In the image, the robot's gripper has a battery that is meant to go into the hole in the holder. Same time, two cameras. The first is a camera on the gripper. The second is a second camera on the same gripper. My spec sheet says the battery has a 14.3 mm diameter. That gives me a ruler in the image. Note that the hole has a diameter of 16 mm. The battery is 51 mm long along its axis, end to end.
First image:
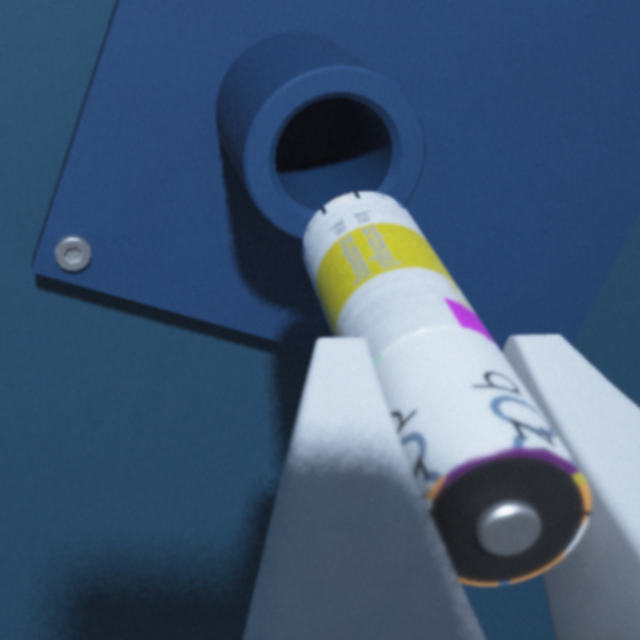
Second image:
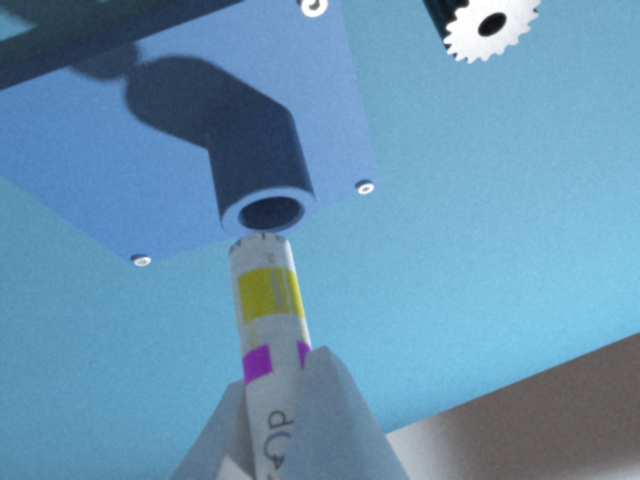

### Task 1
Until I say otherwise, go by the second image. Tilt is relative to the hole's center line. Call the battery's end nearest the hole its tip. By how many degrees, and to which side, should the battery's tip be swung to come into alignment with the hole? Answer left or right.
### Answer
2 degrees, left
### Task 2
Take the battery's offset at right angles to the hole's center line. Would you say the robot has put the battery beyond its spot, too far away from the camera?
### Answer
No
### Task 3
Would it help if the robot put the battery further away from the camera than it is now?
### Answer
Yes
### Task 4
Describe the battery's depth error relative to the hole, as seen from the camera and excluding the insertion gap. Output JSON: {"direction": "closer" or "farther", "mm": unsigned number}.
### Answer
{"direction": "closer", "mm": 6}
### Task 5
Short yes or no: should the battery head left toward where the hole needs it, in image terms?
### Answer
No
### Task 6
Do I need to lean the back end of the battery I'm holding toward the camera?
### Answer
No.
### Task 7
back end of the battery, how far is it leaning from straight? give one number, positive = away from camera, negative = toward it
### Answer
-6°
